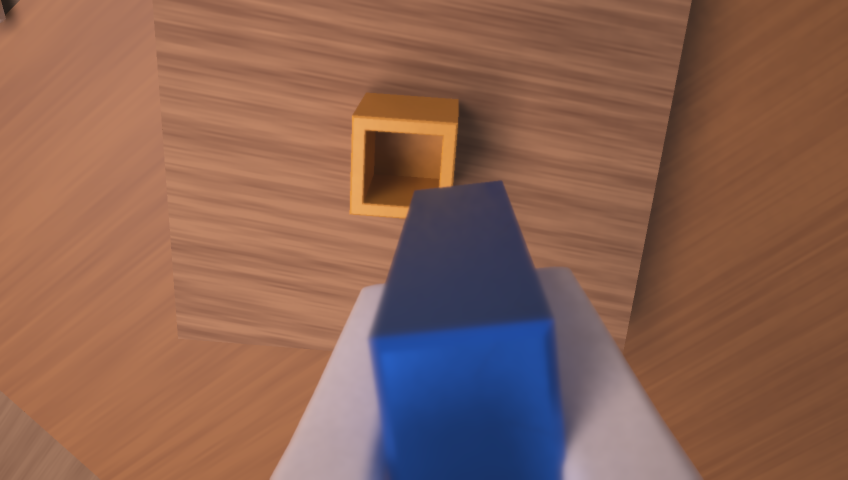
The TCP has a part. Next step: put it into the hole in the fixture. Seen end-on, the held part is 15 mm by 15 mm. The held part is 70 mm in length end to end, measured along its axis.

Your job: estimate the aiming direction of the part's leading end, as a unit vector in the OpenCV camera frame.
[0.04, -0.24, 0.97]
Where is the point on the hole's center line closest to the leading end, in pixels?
(390, 219)
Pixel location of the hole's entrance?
(402, 170)
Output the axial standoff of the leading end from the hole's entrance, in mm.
28.8
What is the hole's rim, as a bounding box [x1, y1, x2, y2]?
[363, 130, 442, 209]
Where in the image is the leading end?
(463, 226)
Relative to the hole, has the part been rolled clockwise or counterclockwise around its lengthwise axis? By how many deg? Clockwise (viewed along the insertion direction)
11 degrees counterclockwise
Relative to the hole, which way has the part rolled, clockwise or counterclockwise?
counterclockwise
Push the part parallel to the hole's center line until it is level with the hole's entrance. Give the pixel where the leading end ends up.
(462, 176)
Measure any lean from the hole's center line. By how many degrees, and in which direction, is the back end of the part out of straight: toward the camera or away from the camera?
8°, toward the camera
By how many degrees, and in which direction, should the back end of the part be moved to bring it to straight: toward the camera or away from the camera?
8°, away from the camera
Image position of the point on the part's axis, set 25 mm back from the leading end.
(464, 266)
